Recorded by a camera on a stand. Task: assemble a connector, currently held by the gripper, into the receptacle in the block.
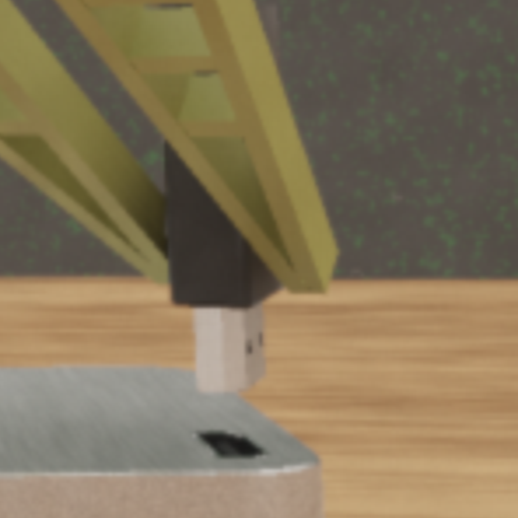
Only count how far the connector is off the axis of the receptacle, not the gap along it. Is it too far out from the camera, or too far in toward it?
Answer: Too far in toward the camera, 4 mm.
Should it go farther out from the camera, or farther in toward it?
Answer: Farther out from the camera, 4 mm.
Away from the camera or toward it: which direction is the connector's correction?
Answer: Away from the camera.
